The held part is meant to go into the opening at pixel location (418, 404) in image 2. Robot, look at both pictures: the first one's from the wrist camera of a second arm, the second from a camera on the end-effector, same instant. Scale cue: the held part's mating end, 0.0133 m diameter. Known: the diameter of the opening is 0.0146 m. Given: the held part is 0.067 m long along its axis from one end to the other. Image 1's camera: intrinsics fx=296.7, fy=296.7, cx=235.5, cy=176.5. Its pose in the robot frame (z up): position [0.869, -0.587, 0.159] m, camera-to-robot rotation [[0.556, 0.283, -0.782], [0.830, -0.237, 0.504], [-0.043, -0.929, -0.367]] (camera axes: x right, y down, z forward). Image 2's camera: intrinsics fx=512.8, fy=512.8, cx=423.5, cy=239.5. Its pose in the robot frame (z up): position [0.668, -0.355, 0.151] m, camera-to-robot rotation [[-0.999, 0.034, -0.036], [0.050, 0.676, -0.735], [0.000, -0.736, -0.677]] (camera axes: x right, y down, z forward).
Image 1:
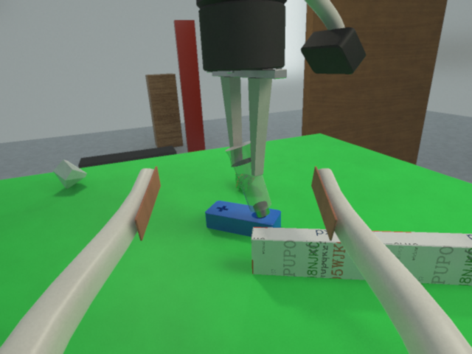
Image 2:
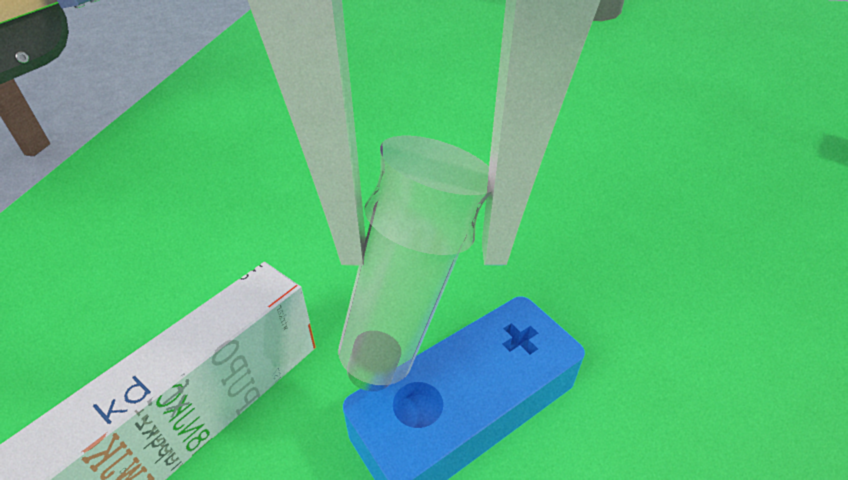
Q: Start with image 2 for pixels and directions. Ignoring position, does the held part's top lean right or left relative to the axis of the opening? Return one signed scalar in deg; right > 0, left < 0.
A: 17
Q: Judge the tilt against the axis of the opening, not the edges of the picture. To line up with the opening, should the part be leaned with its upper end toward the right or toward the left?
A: Its upper end should be leaned toward the left.
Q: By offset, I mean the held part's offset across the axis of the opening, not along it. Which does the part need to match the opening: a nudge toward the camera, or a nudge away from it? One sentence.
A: It needs a nudge toward the camera.
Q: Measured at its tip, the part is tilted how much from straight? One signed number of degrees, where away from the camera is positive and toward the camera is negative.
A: -9°
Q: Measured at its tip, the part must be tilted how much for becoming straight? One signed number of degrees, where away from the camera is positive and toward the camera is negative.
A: +9°
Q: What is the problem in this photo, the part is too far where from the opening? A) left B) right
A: A
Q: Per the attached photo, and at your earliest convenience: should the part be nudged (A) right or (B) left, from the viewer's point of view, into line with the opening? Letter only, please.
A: A
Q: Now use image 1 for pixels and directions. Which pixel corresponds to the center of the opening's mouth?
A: x=259, y=215
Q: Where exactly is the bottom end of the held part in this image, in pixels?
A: x=263, y=214
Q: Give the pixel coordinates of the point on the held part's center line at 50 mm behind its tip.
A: x=245, y=163
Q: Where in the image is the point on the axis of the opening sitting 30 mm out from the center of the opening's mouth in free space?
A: x=258, y=186
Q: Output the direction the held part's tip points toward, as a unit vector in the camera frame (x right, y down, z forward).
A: [0.33, 0.92, 0.20]
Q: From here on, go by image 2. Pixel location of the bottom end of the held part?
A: x=369, y=373
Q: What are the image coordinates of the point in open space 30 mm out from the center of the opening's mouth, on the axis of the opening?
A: x=417, y=341
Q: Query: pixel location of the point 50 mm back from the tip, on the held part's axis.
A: x=418, y=227
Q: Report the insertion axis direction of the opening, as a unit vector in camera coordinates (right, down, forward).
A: [0.00, 0.74, 0.68]
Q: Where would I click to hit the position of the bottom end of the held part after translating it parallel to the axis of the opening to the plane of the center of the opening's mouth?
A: x=371, y=389
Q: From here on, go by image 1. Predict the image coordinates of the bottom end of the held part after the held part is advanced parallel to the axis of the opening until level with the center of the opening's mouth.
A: x=263, y=222
